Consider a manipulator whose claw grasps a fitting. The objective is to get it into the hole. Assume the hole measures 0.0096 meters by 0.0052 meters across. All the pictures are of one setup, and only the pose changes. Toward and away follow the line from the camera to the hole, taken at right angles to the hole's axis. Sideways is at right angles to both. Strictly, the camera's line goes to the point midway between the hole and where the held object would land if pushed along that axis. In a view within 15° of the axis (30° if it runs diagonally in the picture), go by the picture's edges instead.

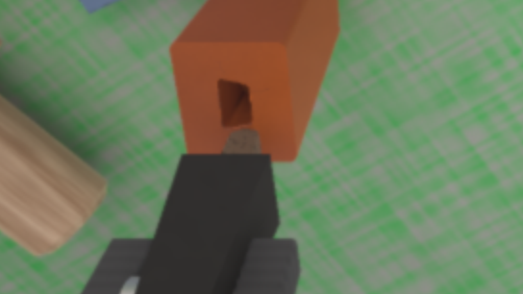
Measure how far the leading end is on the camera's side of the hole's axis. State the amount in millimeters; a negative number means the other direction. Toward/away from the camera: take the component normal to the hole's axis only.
-5
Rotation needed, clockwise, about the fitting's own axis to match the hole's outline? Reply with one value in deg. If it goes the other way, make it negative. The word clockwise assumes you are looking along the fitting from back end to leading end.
0
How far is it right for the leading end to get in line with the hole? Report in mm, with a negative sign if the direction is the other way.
-5
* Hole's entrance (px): (235, 104)
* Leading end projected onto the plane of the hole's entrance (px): (252, 138)

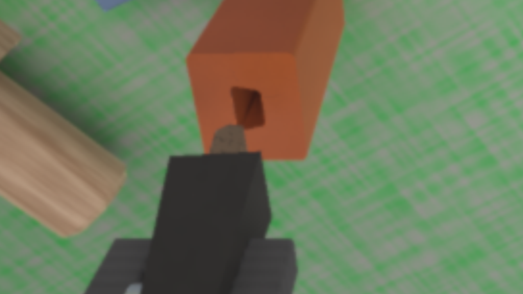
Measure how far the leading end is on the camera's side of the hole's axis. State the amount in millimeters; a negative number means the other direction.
0
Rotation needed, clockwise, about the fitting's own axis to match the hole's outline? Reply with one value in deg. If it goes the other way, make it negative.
0
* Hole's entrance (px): (248, 109)
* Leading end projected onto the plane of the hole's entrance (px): (248, 110)

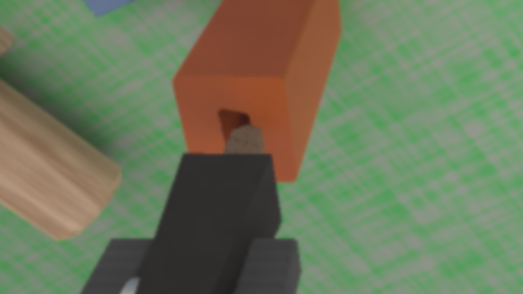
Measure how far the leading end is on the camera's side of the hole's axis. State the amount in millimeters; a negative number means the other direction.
3
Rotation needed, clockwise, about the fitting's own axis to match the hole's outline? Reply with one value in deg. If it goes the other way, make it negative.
0
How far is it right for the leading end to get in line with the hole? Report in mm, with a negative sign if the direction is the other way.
-3
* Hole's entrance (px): (236, 131)
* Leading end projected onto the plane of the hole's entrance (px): (259, 127)

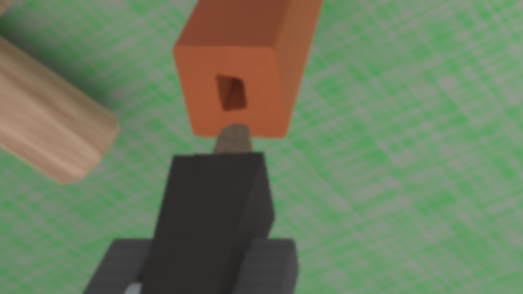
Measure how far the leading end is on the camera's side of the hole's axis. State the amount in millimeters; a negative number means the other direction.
8
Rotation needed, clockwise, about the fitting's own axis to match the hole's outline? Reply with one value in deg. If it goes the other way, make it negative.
1
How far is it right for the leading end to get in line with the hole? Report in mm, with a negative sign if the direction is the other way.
-4
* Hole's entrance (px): (231, 94)
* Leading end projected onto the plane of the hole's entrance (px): (263, 71)

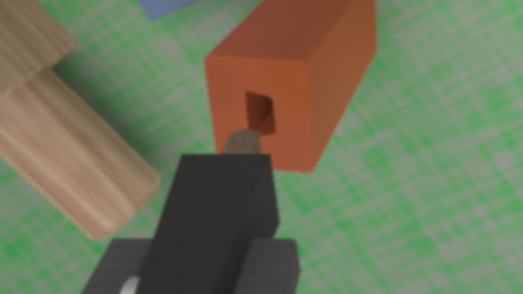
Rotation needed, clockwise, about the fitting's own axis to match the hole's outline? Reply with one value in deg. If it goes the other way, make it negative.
0
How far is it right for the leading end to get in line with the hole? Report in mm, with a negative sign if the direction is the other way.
-1
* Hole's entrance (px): (260, 115)
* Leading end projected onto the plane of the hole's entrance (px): (268, 116)

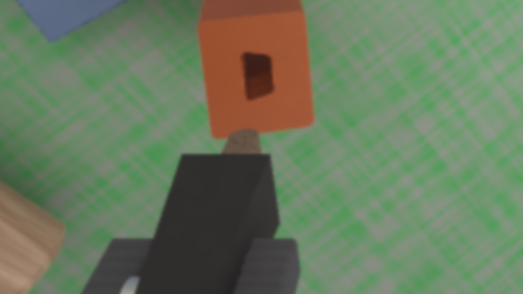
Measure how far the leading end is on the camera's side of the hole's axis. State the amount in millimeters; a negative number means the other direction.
-7
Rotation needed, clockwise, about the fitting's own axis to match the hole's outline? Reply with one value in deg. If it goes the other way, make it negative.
0
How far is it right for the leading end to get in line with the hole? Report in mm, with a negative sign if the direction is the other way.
1
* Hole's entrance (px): (258, 75)
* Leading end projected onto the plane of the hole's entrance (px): (252, 110)

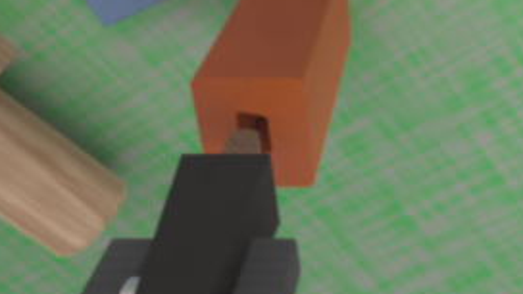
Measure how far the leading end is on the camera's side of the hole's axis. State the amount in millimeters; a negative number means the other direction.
0
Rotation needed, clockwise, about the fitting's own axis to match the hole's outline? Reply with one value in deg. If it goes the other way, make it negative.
0
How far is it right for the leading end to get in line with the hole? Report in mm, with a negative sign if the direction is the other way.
0
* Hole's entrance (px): (254, 135)
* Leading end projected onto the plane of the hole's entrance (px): (254, 135)

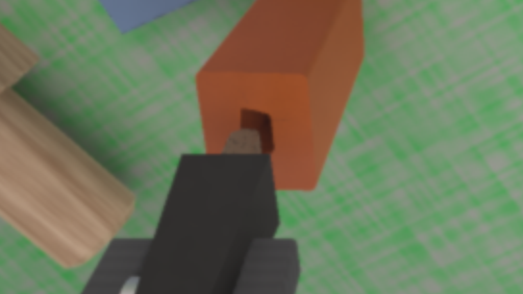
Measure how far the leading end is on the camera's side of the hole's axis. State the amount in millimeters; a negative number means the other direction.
-1
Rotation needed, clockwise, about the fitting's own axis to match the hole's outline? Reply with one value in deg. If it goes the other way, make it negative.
0
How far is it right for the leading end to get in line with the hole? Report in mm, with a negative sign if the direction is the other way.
0
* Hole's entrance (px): (257, 133)
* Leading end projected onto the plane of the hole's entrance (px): (253, 138)
